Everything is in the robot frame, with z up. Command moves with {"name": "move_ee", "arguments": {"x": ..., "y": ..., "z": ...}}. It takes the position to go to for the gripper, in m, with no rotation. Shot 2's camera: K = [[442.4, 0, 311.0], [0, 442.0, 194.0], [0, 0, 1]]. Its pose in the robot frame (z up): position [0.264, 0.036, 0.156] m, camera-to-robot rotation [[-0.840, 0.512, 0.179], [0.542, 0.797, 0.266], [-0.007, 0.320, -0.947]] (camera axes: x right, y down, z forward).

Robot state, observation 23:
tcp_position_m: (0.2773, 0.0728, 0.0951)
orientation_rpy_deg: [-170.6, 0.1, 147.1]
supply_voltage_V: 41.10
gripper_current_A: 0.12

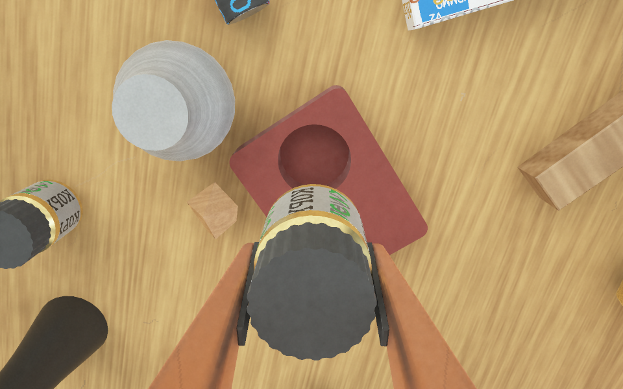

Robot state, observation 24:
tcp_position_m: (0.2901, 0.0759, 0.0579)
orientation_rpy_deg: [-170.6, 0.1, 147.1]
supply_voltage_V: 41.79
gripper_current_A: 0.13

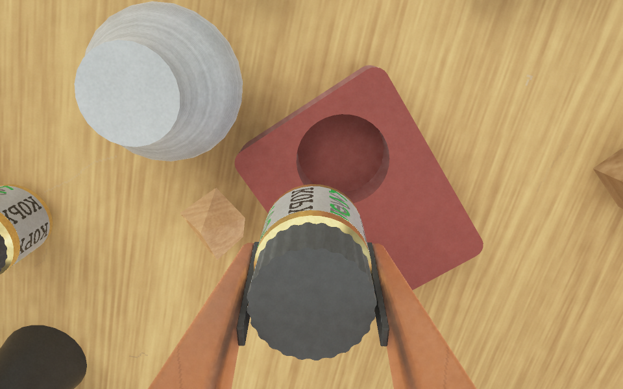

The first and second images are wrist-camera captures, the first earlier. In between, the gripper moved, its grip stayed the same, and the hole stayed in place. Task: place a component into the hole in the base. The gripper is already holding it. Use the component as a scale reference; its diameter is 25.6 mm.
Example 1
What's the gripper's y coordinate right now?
0.0759 m
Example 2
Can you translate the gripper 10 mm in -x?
{"name": "move_ee", "arguments": {"x": 0.2801, "y": 0.0759, "z": 0.0579}}
